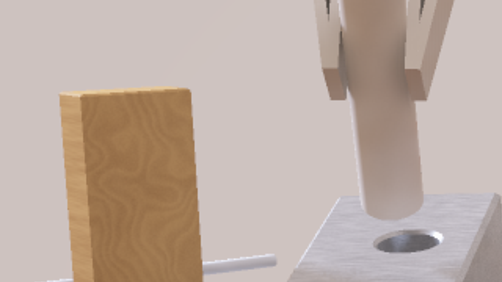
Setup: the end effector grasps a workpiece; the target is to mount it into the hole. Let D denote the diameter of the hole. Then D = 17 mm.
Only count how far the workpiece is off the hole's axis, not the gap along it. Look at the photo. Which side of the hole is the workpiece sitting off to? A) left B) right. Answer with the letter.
A
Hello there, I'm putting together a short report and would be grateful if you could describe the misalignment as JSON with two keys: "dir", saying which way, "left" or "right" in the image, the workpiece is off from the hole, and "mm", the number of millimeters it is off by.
{"dir": "left", "mm": 3}
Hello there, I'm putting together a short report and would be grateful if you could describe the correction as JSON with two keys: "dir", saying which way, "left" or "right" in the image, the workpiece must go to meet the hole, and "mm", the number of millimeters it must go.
{"dir": "right", "mm": 3}
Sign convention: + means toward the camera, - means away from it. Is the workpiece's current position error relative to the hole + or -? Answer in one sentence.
The error is +.
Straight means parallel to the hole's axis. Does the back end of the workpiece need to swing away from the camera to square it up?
Yes
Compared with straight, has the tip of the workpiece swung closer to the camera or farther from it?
farther
